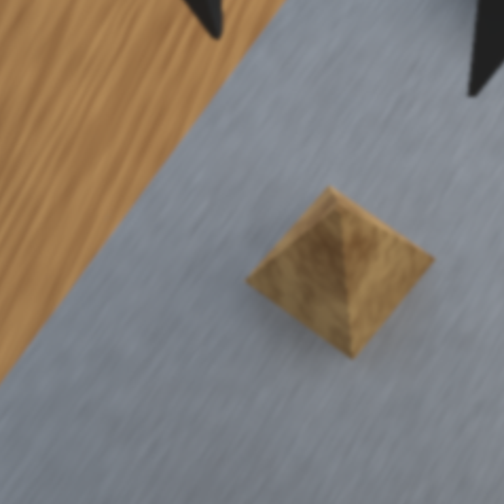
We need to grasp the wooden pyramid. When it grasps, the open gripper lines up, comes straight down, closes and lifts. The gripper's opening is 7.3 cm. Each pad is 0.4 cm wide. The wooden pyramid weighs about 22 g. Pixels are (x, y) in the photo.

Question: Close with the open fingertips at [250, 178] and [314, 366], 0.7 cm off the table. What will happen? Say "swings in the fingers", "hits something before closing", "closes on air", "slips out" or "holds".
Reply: slips out
